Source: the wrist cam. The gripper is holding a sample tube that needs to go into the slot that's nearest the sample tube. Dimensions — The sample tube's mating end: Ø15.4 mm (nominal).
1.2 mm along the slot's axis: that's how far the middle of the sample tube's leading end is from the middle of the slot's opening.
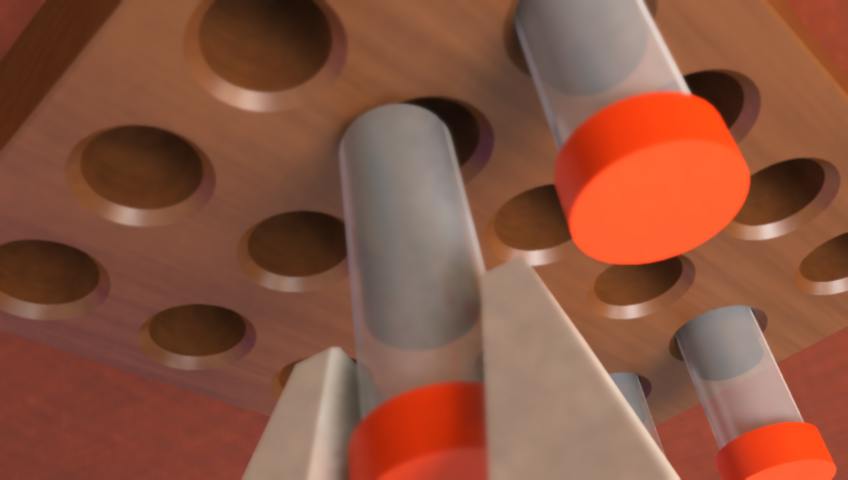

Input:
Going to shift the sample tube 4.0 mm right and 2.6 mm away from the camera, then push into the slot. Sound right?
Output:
Not yet. Swing the sample tube's back end 9 deg away from the camera, pivoting on its tip. Then make that move, and guide it straight in.
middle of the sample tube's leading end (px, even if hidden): (395, 148)
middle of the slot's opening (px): (425, 150)
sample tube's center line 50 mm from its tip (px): (447, 453)
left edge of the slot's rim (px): (368, 161)
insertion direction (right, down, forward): [-0.14, -0.76, 0.63]
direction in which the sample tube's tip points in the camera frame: [-0.12, -0.65, 0.75]
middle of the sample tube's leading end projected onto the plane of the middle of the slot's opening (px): (394, 142)
